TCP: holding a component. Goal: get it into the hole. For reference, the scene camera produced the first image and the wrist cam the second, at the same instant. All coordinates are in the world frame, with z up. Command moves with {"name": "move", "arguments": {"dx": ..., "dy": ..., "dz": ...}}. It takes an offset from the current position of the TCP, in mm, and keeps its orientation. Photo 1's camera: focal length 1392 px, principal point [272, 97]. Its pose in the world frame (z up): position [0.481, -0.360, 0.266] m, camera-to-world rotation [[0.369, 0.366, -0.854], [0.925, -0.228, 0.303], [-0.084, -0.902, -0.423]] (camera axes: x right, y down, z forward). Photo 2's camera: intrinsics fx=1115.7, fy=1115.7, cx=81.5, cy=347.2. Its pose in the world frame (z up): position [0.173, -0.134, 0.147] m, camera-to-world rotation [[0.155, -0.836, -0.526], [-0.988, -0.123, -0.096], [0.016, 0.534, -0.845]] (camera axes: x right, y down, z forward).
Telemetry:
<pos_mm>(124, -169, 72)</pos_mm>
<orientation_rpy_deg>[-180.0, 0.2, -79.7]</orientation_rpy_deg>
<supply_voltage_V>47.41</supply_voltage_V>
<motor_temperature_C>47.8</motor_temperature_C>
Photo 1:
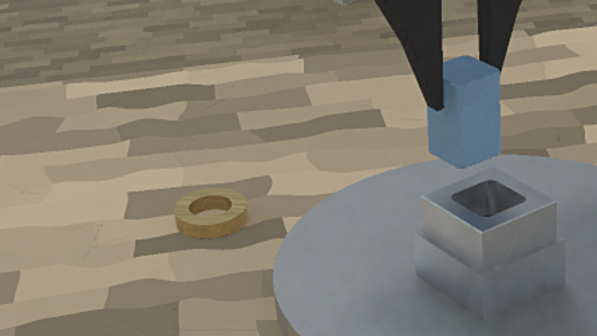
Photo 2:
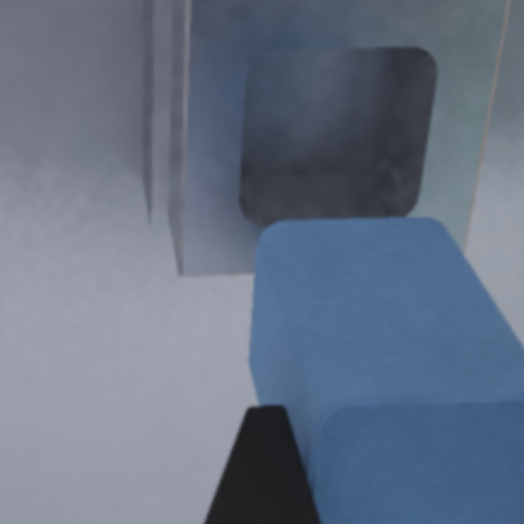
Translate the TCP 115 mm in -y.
{"name": "move", "arguments": {"dx": 0, "dy": -115, "dz": 0}}
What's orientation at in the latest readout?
[-180.0, 0.2, -79.7]
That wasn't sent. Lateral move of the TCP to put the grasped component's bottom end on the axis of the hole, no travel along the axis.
{"name": "move", "arguments": {"dx": 12, "dy": 2, "dz": 0}}
